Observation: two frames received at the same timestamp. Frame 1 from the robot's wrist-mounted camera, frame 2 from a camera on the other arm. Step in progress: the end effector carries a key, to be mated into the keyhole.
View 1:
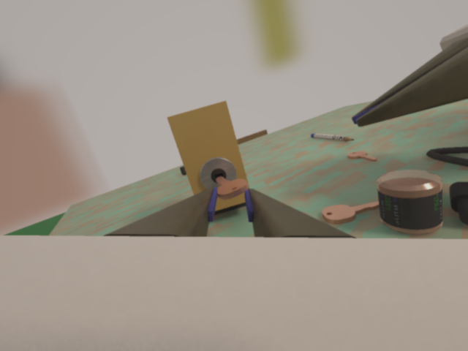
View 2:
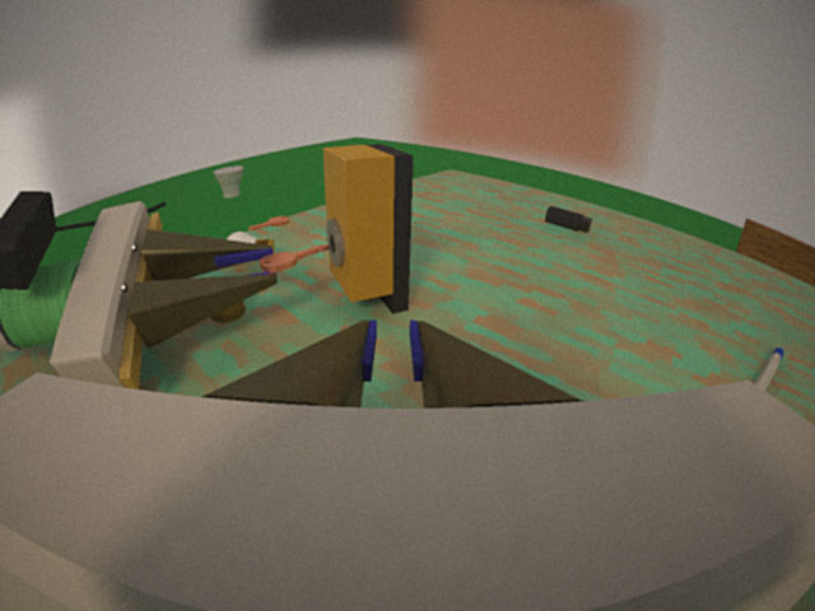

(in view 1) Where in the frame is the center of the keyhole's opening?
[218, 175]

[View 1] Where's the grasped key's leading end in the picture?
[219, 178]

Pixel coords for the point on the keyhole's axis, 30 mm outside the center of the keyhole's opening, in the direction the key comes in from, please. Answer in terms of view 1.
[219, 186]

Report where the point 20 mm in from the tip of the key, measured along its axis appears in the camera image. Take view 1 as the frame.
[226, 184]

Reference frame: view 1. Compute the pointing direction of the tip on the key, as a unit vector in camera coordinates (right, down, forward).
[-0.32, -0.18, 0.93]

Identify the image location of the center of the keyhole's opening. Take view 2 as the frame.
[332, 243]

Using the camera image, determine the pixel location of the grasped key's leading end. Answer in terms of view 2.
[328, 246]

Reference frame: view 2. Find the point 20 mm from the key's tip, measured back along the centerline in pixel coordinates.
[299, 255]

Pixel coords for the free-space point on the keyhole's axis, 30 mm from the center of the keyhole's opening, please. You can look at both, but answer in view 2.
[284, 251]

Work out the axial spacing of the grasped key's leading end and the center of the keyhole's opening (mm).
2.4

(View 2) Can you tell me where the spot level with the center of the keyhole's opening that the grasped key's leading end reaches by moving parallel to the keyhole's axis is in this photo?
[332, 245]

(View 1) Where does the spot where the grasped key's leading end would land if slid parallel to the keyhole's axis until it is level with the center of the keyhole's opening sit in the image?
[219, 177]

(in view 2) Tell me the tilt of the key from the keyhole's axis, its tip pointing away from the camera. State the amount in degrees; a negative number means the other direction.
+12

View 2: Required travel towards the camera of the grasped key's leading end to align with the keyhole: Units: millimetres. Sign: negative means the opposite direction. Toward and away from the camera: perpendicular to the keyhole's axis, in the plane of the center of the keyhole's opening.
+0.7

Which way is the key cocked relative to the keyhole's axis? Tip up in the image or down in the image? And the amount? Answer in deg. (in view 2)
6 degrees up

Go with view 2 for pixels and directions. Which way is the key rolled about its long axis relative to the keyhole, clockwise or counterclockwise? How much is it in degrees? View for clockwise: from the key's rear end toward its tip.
Can't tell exactly from this view: probably between 14 degrees clockwise and 15 degrees counterclockwise. A closer look or another angle would help.

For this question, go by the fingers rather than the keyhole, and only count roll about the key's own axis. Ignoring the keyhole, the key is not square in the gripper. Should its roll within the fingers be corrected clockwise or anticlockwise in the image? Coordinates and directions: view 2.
Clockwise

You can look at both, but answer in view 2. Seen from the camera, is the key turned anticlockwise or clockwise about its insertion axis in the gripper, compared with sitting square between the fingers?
Anticlockwise
